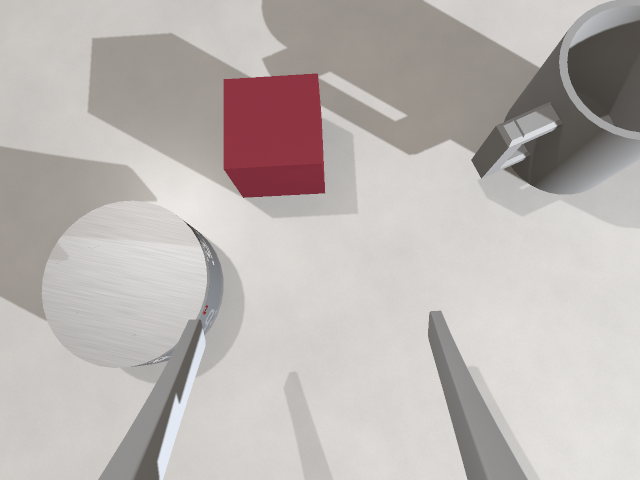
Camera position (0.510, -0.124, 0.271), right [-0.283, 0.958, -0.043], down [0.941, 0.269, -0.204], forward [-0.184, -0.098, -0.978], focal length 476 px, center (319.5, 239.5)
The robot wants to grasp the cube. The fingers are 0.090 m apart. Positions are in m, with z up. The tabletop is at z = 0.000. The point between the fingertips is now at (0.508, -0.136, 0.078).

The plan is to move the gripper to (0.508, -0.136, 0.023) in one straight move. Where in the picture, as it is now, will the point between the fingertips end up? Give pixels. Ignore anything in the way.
(320, 329)

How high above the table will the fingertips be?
0.023 m

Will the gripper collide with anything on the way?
No.
